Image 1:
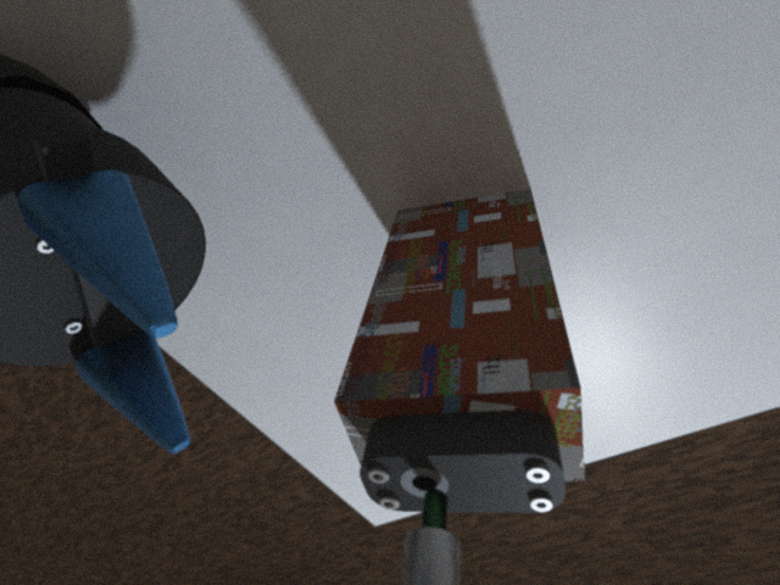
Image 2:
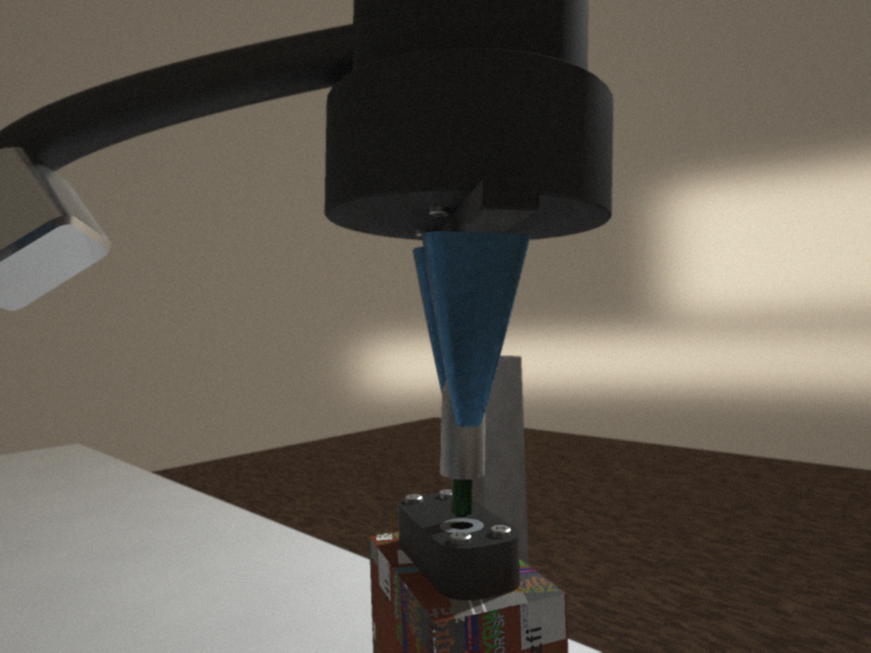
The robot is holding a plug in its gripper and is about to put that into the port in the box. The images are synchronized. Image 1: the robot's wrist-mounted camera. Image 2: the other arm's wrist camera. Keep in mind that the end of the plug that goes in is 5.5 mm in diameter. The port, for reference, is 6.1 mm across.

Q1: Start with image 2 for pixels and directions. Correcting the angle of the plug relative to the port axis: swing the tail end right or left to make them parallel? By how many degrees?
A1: left, 2.9°

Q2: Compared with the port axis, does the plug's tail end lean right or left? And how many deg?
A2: right, 2.9°

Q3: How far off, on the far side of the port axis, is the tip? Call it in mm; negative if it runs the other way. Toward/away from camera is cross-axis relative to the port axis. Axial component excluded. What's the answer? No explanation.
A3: +3.0

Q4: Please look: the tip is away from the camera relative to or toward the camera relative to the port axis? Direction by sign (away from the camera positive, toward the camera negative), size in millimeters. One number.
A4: +3.0
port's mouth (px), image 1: (424, 483)
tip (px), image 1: (436, 493)
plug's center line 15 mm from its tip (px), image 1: (431, 560)
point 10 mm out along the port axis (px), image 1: (420, 523)
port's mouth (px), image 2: (461, 525)
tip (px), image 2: (461, 515)
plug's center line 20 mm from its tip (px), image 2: (462, 440)
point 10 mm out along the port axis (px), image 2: (460, 487)
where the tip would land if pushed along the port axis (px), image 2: (461, 521)
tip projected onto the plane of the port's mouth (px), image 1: (436, 486)
